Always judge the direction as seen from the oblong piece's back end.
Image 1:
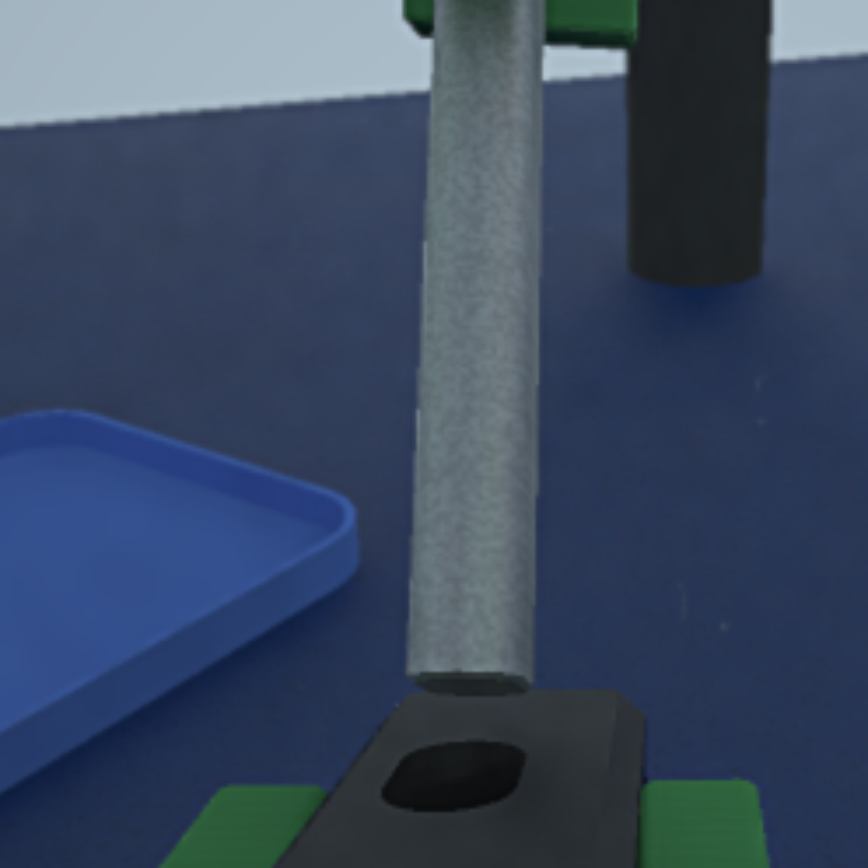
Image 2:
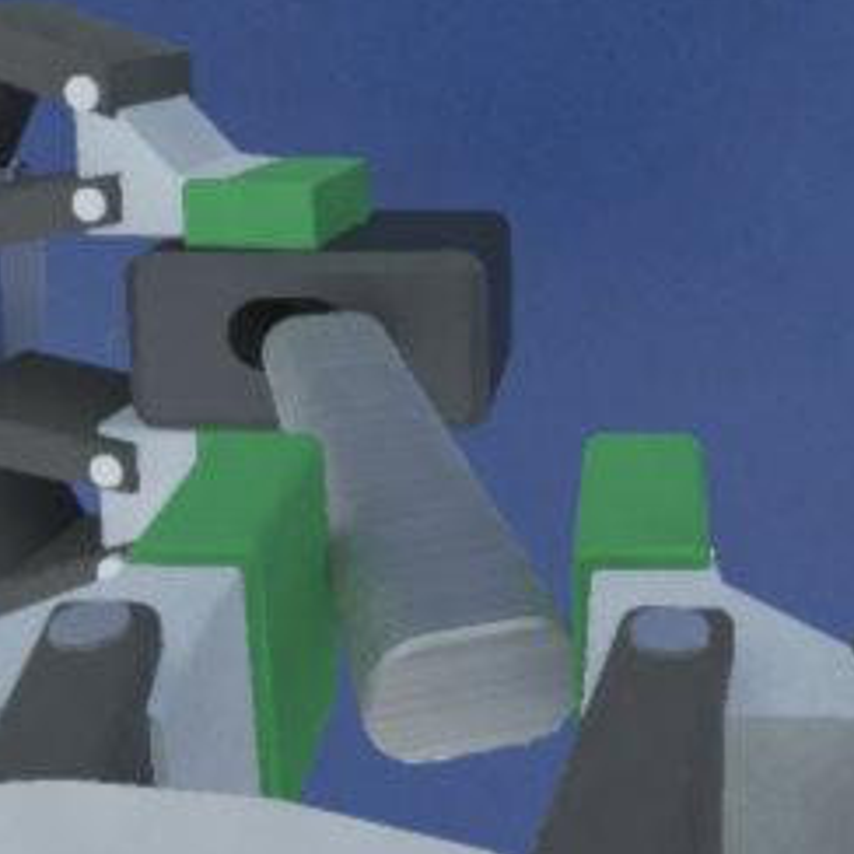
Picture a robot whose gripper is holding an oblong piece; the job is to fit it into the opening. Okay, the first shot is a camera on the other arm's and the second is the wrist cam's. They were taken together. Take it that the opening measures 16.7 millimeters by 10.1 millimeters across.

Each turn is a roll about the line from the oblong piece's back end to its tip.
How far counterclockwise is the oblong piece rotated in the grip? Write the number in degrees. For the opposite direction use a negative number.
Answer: 0
